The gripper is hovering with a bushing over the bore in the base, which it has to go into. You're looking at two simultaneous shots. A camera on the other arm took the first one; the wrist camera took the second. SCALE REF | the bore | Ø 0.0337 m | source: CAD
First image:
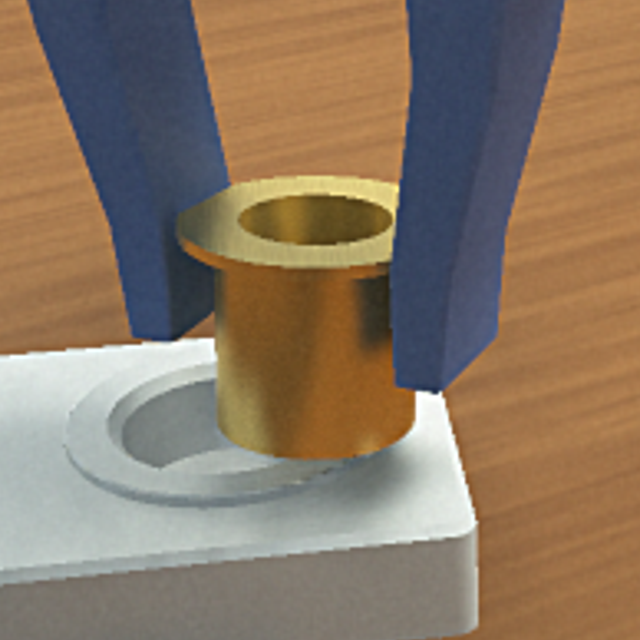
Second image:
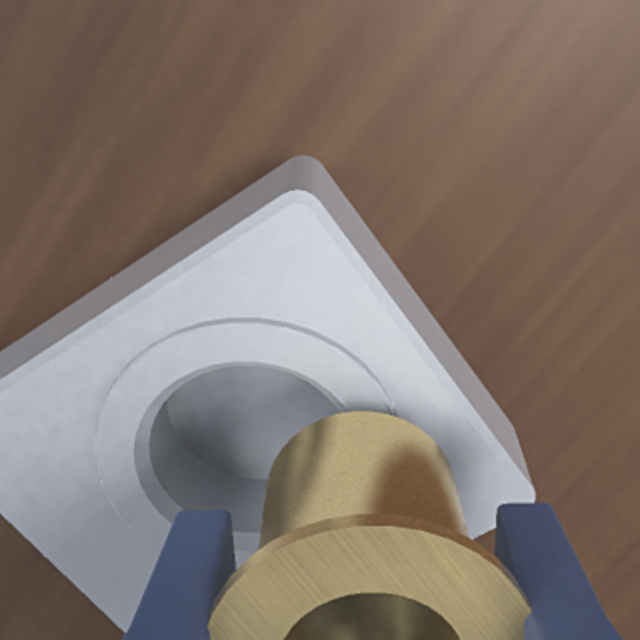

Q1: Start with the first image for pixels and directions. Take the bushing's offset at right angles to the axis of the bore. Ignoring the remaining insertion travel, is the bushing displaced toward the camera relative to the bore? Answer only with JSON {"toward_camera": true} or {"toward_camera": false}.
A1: {"toward_camera": true}
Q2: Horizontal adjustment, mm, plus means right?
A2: -13.6 mm
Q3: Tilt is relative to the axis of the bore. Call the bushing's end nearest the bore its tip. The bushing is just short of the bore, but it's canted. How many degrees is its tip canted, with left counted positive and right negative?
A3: +3°
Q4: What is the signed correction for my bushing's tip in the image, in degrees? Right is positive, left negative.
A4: 3°
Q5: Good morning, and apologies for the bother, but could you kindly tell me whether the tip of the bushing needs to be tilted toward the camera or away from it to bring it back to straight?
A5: Away
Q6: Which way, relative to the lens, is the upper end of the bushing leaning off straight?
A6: Away from the lens
